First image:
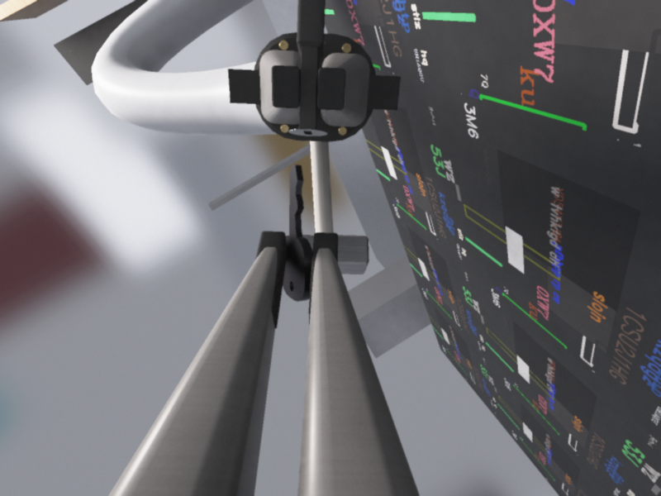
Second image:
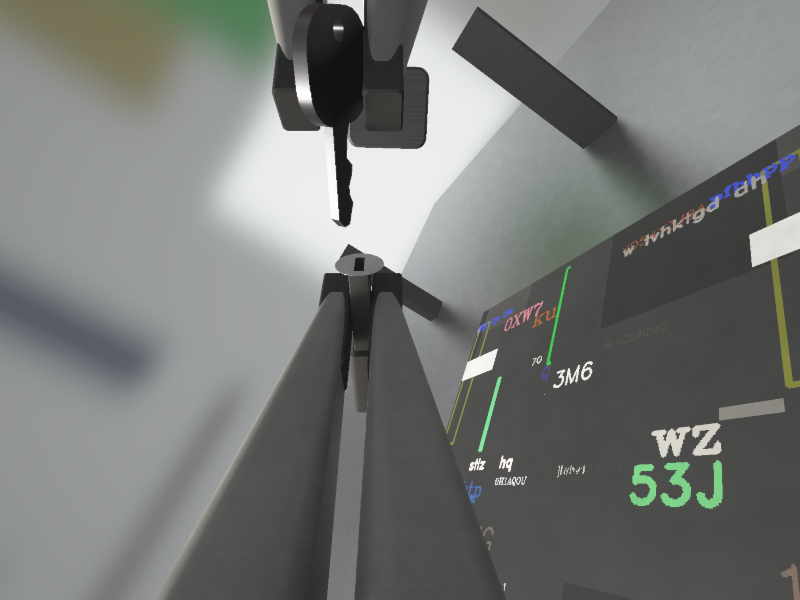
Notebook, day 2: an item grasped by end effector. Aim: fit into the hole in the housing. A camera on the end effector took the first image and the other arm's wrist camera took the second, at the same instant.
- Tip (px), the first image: (296, 165)
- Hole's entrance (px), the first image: (308, 132)
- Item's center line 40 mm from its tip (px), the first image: (295, 273)
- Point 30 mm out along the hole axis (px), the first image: (305, 216)
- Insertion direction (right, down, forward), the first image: [0.04, -0.99, -0.15]
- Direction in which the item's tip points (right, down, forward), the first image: [0.02, -0.99, -0.15]
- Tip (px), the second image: (344, 225)
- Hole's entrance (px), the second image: (359, 264)
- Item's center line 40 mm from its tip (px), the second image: (333, 56)
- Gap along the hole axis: 11.6 mm
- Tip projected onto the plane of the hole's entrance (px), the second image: (347, 263)
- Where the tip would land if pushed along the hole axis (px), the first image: (297, 131)
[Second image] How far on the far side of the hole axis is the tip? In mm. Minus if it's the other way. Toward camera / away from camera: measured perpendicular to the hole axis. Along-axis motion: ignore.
1.2
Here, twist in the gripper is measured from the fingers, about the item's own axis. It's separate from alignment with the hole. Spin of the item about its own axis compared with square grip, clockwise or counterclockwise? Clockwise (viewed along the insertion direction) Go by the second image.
Clockwise
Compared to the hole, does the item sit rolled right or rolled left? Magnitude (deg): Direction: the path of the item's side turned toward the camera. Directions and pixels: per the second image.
Left, 28°
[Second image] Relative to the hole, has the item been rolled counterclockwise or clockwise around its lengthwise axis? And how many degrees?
Clockwise, 28°
